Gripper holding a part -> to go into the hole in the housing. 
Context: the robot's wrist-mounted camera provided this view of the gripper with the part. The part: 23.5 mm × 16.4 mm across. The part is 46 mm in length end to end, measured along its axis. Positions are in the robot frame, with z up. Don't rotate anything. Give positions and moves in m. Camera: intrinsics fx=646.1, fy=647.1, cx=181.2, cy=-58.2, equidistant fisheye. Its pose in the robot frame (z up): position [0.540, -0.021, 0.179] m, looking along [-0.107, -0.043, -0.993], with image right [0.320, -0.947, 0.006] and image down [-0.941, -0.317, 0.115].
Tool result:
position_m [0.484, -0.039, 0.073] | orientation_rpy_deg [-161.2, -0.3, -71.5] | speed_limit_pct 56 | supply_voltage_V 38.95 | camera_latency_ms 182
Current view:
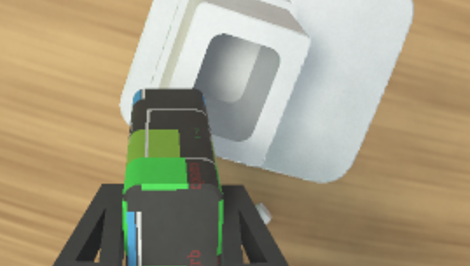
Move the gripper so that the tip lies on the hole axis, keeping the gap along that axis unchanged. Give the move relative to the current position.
[0.015, -0.010, 0.000]
